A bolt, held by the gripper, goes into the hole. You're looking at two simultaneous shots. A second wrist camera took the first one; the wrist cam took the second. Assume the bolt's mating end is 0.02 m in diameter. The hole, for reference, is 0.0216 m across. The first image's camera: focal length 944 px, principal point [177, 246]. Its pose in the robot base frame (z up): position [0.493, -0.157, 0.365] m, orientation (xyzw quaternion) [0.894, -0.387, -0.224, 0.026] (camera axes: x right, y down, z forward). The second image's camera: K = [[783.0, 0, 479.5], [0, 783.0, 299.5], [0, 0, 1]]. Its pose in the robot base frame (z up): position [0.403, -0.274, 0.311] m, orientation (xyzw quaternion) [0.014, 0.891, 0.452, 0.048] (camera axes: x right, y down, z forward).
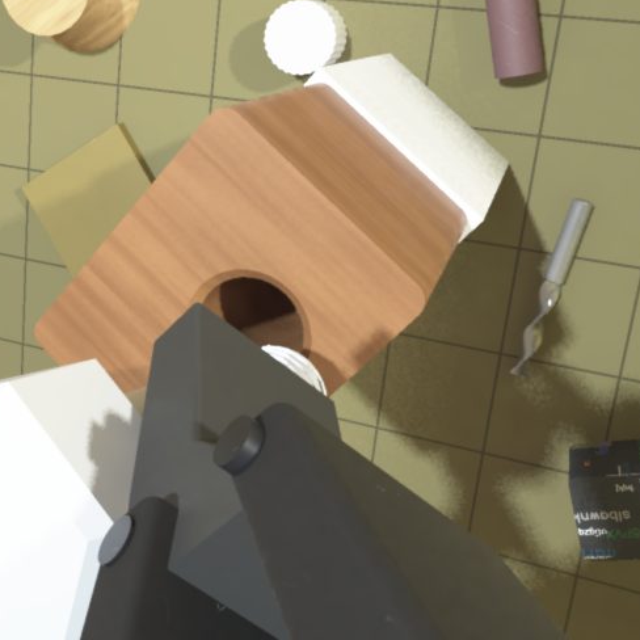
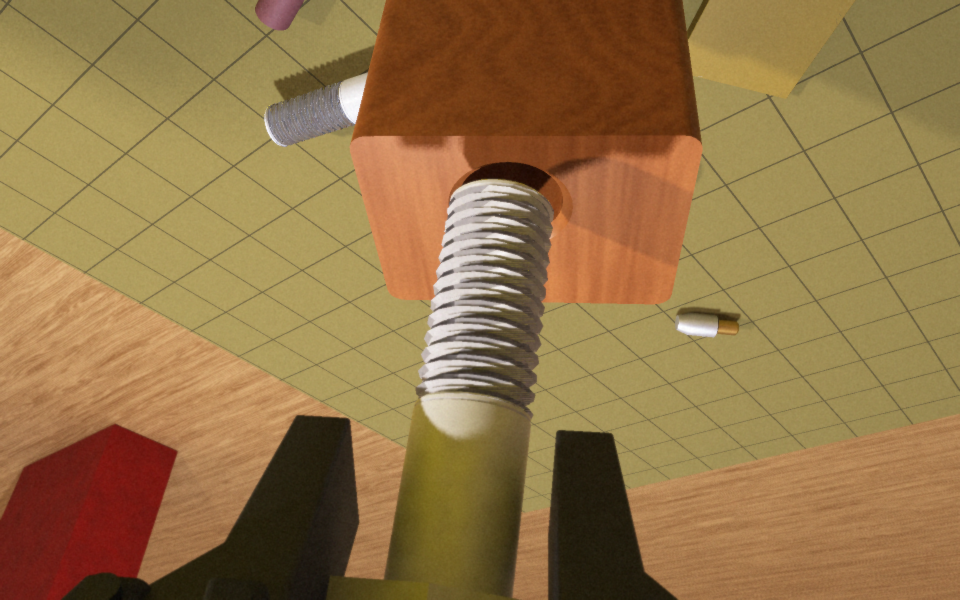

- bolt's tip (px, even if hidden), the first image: [277, 398]
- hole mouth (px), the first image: [246, 333]
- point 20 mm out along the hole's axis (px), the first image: [210, 369]
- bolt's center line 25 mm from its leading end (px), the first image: [218, 427]
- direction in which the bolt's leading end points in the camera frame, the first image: [0.46, -0.04, 0.89]
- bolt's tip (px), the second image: [501, 206]
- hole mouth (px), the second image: [510, 207]
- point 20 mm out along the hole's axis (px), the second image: [505, 284]
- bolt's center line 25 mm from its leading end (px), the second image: [484, 330]
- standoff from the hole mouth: 11.2 mm
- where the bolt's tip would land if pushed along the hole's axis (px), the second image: [504, 164]
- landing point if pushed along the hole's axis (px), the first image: [293, 377]
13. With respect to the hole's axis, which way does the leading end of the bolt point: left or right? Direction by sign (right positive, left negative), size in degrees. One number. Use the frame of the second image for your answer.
3.2
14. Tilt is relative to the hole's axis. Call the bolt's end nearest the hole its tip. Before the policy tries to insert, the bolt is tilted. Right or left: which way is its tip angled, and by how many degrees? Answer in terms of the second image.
Right, 3.2 degrees
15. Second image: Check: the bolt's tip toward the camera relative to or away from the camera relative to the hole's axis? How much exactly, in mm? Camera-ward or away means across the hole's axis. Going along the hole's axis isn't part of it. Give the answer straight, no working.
12.0 mm toward
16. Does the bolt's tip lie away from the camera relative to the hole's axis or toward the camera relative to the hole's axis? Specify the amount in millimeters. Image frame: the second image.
12.0 mm toward
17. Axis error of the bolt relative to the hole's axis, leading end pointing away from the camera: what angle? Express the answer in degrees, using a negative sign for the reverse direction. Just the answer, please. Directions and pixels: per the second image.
-11.1
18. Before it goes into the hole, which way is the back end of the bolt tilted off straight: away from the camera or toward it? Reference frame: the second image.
The back end is tilted 11.1° away from the camera.
